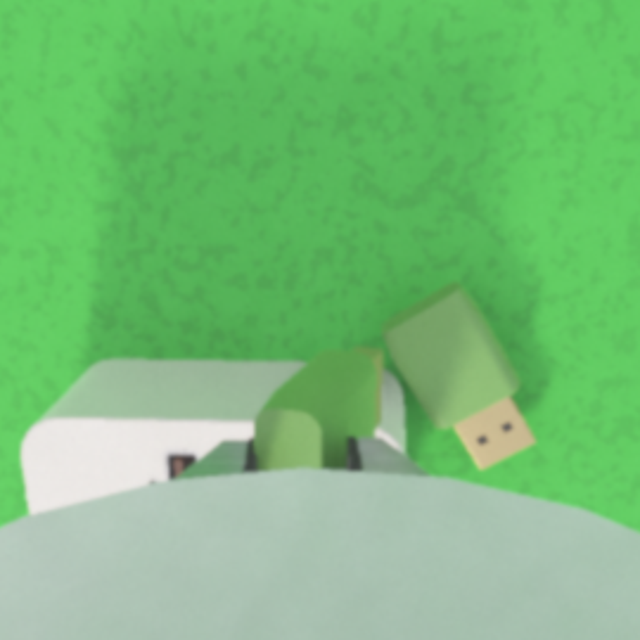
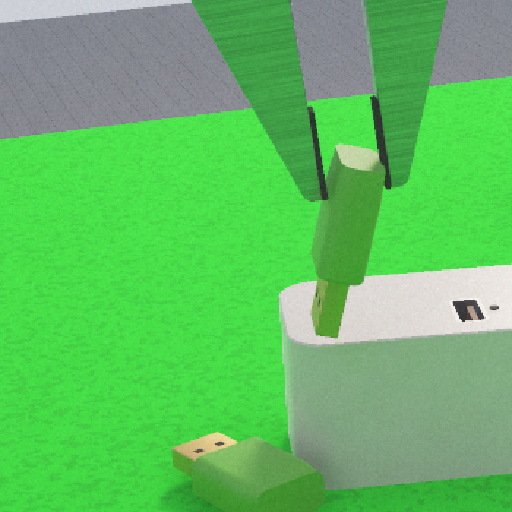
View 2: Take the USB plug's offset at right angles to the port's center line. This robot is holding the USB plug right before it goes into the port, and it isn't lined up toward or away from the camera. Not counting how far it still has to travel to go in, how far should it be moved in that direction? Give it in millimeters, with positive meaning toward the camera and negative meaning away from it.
-25.5 mm
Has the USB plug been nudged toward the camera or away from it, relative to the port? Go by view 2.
Toward it
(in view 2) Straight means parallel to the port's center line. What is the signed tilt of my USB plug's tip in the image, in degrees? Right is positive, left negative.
-15°
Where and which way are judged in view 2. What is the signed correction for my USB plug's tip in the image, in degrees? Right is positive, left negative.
15°
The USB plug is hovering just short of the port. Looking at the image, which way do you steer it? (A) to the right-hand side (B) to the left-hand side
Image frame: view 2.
A
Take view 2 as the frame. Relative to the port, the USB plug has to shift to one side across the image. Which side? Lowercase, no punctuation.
right
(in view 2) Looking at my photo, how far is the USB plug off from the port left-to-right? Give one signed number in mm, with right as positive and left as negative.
-29.3 mm
